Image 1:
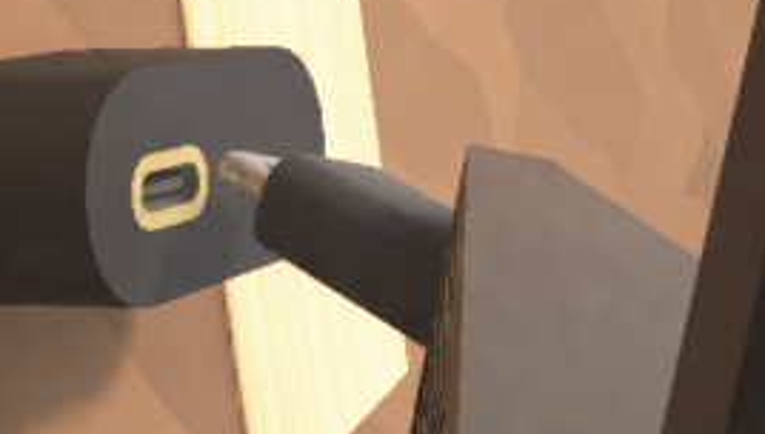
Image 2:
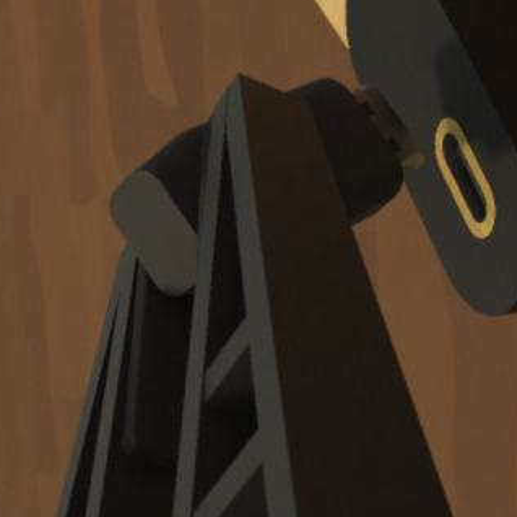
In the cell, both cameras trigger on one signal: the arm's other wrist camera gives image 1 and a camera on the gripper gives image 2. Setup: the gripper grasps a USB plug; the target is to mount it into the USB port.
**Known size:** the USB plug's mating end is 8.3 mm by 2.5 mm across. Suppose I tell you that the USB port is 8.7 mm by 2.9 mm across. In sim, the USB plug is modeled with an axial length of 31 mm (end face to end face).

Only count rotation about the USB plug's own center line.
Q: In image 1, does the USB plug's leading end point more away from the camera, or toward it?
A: Away

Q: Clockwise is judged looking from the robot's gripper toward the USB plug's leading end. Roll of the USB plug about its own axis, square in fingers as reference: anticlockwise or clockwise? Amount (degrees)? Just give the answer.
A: Clockwise, 11 degrees
